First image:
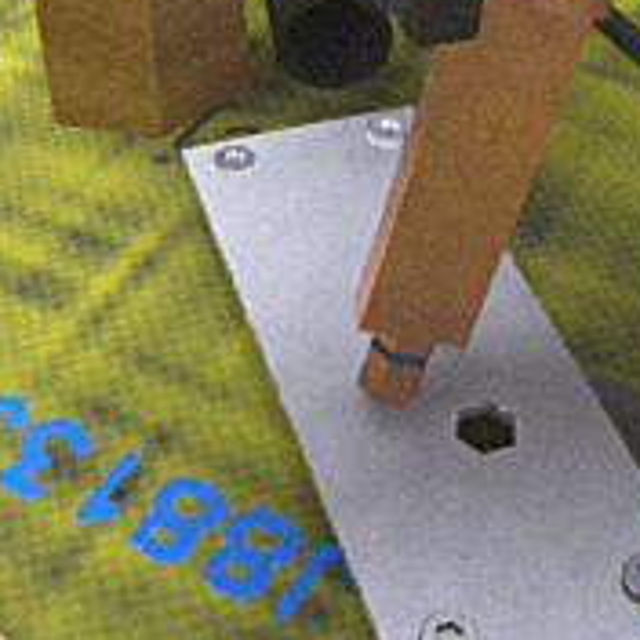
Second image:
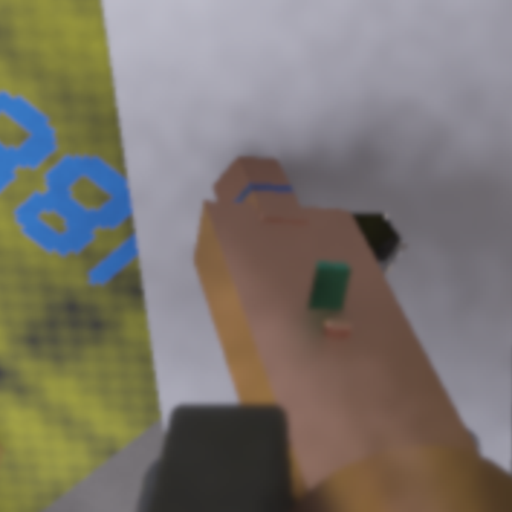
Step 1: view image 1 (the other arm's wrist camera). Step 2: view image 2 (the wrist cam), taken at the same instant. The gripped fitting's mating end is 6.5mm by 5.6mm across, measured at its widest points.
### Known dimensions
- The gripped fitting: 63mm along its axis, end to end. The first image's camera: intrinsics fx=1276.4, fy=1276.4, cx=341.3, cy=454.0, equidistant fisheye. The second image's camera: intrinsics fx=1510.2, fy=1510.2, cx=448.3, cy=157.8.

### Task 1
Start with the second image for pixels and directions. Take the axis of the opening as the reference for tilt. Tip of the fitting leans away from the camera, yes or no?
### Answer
Yes
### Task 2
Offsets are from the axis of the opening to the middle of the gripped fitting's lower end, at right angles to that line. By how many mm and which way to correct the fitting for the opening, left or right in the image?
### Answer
10 mm right
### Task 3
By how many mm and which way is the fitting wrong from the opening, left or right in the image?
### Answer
10 mm left
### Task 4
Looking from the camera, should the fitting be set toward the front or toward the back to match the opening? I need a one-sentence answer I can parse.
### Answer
It should be set toward the back.
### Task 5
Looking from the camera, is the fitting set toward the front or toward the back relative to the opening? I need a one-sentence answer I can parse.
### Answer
It is set toward the front.
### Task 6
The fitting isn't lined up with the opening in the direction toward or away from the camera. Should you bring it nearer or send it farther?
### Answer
Farther
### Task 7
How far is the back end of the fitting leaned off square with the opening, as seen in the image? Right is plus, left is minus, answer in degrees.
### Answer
16°
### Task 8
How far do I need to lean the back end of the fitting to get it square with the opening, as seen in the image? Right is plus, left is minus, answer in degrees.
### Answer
-16°
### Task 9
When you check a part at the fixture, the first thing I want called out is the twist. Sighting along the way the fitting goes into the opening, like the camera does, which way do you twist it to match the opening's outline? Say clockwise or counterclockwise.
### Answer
counterclockwise
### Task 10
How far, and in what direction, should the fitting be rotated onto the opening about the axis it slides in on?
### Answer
14 degrees counterclockwise
